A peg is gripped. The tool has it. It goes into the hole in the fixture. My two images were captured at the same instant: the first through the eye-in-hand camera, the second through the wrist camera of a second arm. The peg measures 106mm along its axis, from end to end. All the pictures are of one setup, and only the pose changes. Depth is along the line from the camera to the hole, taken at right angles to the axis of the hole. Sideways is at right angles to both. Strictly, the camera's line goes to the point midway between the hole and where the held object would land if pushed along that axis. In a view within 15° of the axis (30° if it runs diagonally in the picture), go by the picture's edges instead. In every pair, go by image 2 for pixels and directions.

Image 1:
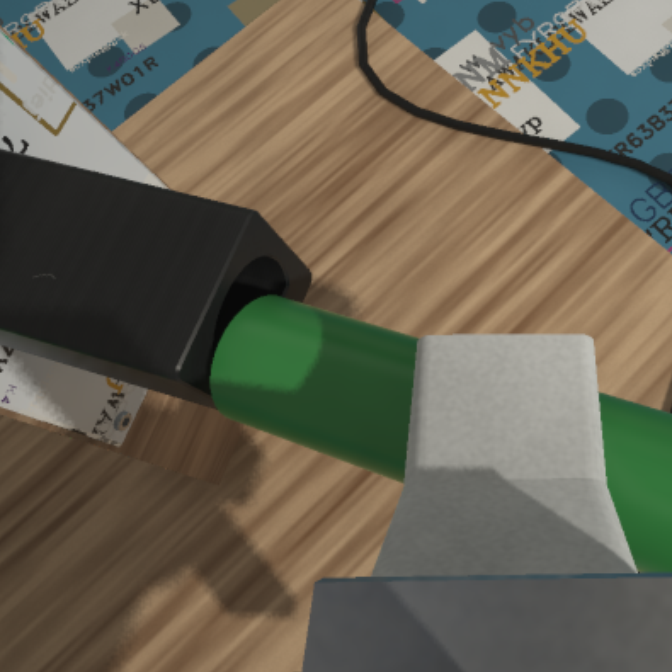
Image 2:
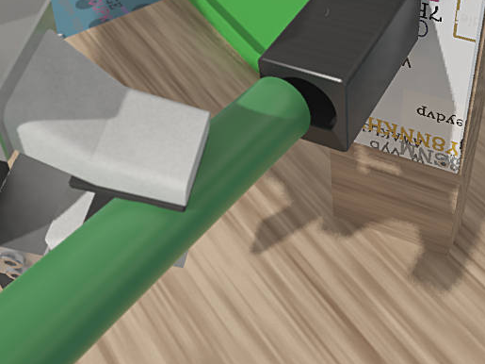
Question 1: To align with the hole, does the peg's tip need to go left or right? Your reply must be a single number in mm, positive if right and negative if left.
5.0
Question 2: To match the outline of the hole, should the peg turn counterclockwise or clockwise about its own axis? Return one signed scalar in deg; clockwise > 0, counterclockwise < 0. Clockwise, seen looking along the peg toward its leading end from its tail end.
-3
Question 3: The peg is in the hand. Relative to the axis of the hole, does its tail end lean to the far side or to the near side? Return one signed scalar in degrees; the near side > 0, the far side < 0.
5
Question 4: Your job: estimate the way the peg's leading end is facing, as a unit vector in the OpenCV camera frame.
[0.49, -0.57, 0.67]

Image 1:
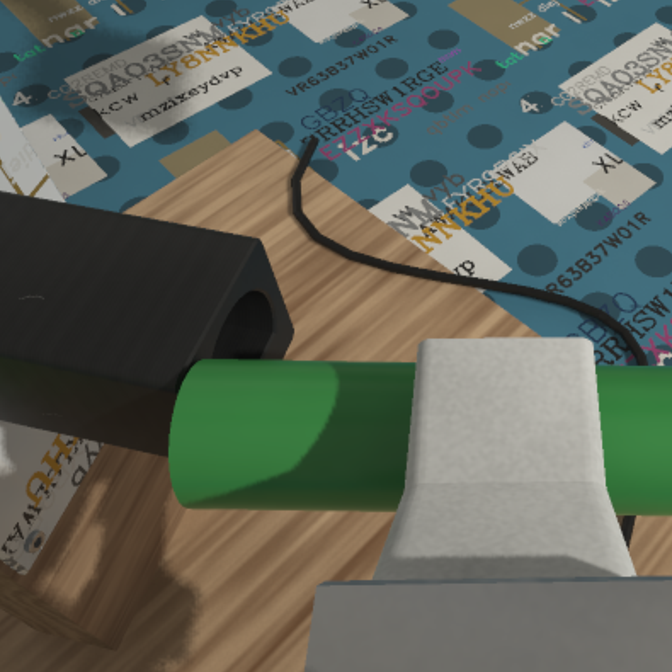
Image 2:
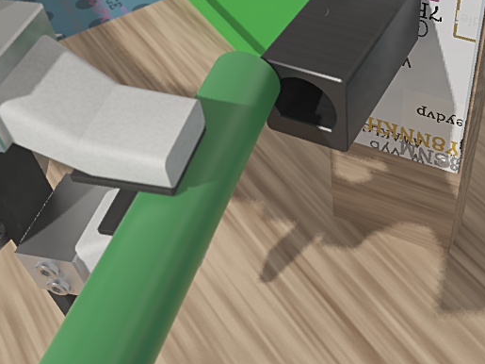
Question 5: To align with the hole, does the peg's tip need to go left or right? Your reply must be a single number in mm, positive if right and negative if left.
16.8
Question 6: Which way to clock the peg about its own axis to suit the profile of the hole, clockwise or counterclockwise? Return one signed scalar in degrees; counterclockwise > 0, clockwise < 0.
-18
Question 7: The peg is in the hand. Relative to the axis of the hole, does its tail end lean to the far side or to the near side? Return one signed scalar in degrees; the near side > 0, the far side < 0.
7
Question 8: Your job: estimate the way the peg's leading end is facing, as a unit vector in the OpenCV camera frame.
[0.24, -0.73, 0.64]

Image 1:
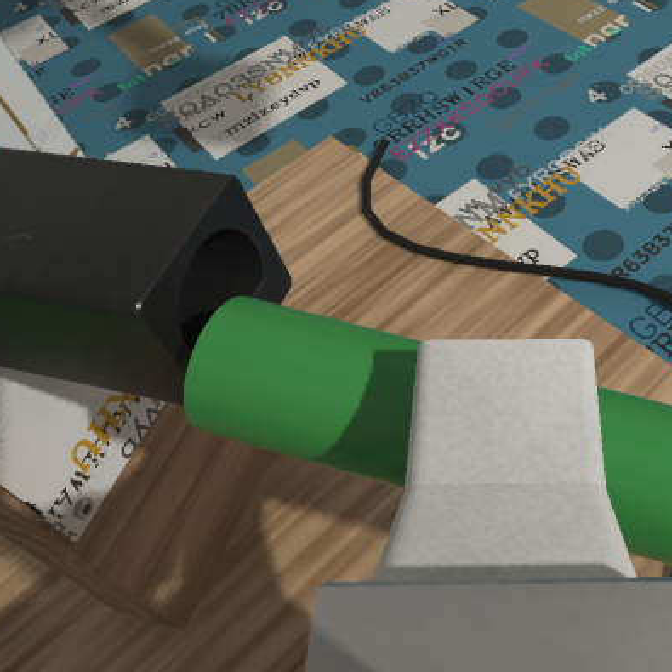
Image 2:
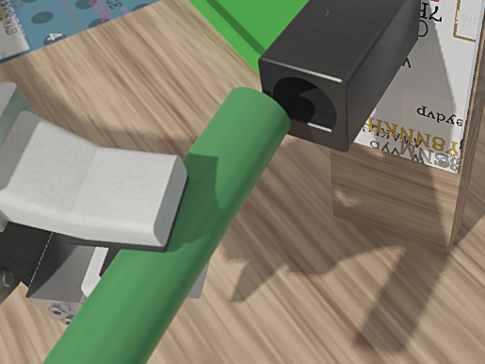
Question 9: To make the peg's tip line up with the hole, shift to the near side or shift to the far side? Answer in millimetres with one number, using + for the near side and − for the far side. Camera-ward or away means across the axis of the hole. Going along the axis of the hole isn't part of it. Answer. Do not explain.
6.0
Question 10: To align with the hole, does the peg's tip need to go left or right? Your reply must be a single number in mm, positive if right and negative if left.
8.9
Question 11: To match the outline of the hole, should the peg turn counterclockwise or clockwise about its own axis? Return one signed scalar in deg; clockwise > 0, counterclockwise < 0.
13
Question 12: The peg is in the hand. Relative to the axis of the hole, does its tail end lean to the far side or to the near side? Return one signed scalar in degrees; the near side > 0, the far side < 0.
-7
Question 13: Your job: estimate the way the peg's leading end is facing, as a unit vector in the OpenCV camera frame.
[0.42, -0.78, 0.47]

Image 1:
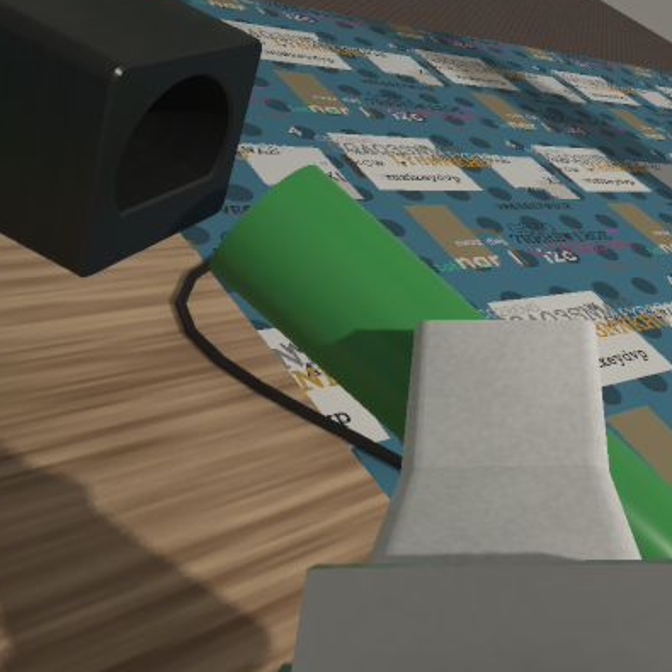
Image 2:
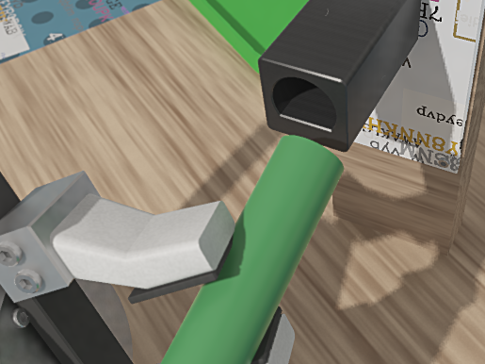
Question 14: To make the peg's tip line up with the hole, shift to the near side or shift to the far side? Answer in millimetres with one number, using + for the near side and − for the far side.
3.0
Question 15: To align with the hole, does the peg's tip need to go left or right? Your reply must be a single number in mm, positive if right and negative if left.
-9.4
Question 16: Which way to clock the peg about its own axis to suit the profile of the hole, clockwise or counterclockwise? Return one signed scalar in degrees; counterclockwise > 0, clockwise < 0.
2
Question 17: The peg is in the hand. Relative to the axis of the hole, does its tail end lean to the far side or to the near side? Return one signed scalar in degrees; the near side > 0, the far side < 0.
-15
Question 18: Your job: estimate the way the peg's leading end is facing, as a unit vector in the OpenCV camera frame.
[0.41, -0.85, 0.34]

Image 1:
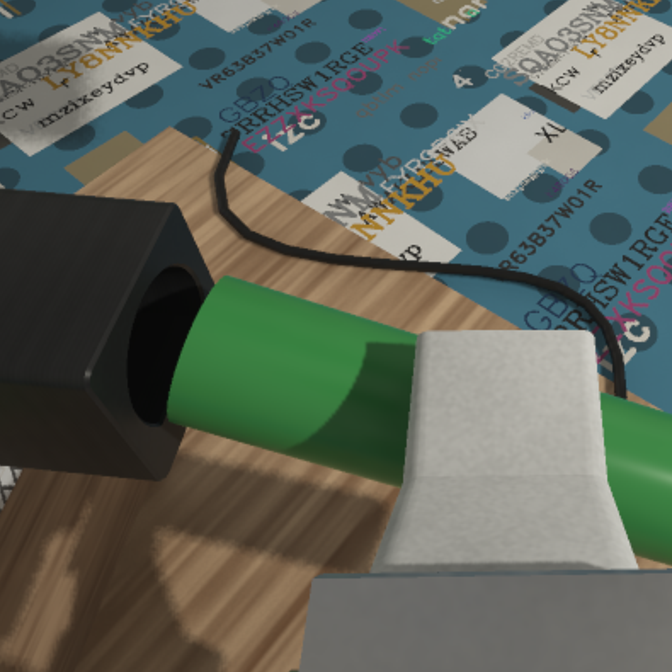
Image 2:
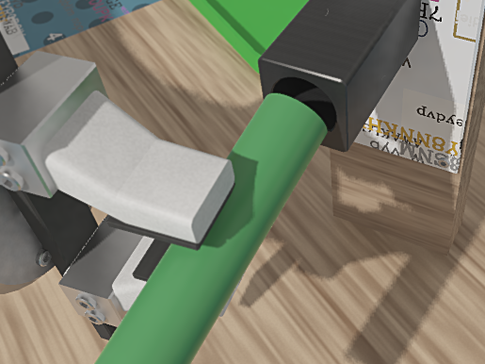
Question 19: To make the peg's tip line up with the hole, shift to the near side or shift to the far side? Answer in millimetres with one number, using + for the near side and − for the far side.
-0.1
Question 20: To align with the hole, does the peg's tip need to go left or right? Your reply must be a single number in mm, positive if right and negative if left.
0.2
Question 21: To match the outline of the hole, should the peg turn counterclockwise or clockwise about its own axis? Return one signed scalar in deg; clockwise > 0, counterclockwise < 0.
2
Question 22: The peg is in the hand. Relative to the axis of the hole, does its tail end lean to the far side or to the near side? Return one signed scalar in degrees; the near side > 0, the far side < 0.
-16
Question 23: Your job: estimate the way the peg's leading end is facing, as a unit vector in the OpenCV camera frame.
[0.47, -0.82, 0.33]
